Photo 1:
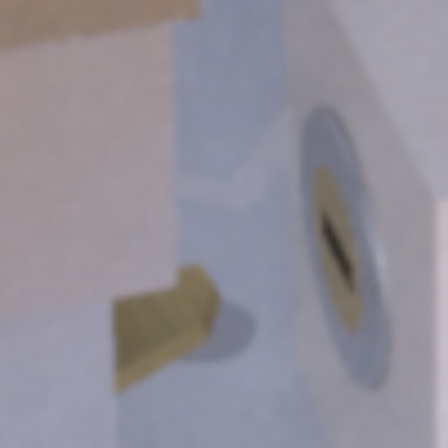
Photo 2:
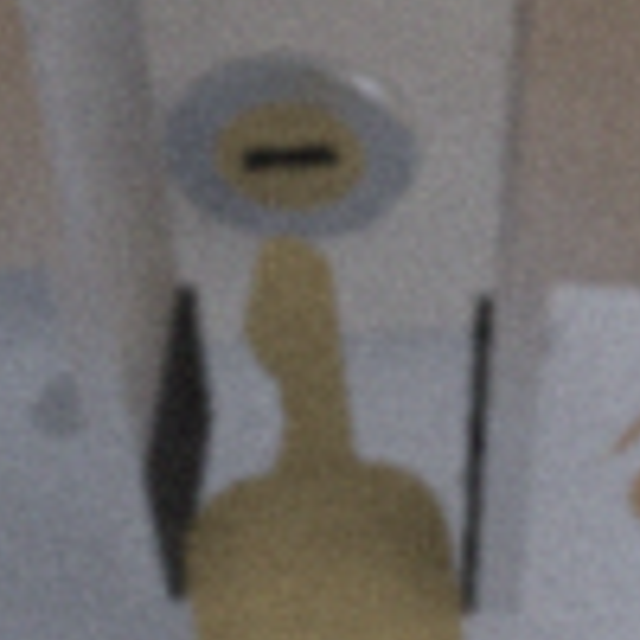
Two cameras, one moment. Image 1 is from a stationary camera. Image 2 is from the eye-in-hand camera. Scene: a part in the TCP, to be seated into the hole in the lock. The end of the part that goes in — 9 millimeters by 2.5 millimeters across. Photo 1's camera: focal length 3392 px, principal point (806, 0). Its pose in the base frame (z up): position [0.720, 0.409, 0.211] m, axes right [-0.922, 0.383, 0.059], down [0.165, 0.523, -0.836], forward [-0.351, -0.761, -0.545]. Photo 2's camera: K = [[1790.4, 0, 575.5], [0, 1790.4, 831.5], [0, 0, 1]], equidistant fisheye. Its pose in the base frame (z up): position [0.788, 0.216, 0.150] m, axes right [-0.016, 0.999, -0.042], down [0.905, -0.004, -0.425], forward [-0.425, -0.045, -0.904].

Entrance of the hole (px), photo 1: (337, 249)
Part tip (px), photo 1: (211, 281)
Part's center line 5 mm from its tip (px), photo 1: (160, 312)
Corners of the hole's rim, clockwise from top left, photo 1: (321, 203), (353, 267), (353, 297), (322, 232)
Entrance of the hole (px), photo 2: (289, 157)
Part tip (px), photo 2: (279, 242)
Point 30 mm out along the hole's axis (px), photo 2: (251, 390)
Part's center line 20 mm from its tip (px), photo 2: (303, 434)
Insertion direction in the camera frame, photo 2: [0.02, -0.91, 0.42]
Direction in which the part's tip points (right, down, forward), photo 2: [-0.16, -0.98, 0.14]
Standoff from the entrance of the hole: 11 mm
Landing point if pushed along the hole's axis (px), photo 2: (292, 162)
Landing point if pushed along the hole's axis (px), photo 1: (338, 256)

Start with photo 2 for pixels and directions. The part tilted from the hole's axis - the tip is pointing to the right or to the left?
Left

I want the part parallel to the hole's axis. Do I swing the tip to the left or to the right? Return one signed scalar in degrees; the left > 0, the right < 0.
-14.0

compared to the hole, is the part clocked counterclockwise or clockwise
clockwise

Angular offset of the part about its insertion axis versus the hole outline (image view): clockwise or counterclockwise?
clockwise

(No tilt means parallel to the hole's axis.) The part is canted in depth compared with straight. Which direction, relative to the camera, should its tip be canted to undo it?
Away from the camera

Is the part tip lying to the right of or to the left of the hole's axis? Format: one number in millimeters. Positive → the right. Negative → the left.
0
